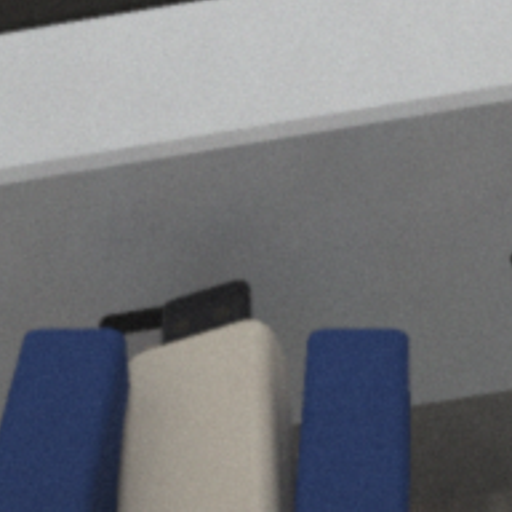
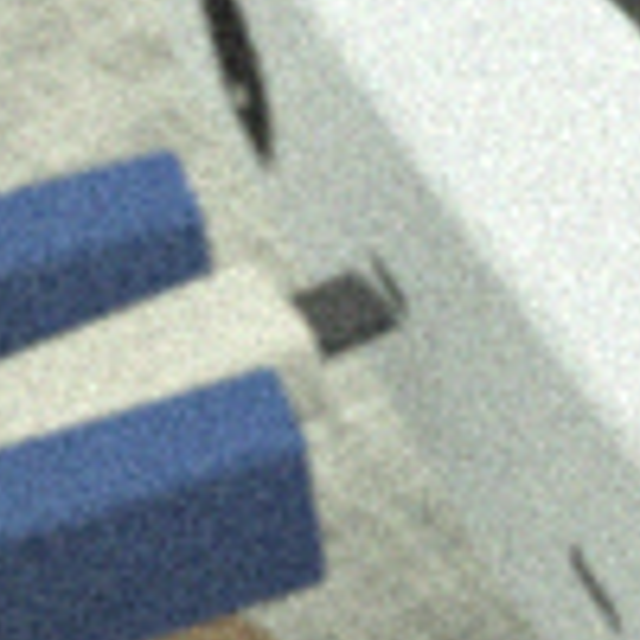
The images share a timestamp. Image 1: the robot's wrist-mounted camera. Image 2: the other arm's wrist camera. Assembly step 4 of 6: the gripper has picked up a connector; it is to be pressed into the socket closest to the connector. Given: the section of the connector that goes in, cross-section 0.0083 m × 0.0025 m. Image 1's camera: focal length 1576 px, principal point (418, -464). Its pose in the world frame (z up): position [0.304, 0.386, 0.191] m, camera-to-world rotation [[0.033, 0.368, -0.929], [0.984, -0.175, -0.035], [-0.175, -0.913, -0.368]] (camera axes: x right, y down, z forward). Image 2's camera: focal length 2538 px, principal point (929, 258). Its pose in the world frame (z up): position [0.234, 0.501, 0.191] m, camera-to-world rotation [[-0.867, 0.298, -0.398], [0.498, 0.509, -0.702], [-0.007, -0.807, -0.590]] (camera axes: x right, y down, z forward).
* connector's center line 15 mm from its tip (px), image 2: (185, 379)
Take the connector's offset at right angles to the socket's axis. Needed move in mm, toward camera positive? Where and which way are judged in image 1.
-6.8 mm
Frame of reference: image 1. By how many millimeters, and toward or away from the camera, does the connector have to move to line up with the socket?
6.8 mm away from the camera.
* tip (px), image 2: (377, 297)
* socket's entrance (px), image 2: (389, 284)
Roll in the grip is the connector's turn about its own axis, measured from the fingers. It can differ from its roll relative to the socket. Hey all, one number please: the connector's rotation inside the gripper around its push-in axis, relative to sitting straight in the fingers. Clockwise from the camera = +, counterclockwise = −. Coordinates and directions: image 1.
-16°
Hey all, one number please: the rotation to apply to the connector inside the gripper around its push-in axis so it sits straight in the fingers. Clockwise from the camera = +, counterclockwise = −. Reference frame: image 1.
16°
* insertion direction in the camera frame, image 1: [-0.03, -0.37, 0.93]
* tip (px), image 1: (206, 297)
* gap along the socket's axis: 3.0 mm
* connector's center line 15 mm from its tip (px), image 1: (207, 450)
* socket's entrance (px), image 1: (143, 320)
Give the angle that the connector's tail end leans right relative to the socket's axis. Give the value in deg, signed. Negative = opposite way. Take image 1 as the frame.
+6
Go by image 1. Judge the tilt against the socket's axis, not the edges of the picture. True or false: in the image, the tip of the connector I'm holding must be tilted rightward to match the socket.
True
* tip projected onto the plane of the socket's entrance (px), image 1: (209, 270)
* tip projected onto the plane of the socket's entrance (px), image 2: (415, 285)
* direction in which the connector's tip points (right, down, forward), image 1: [-0.12, -0.40, 0.91]
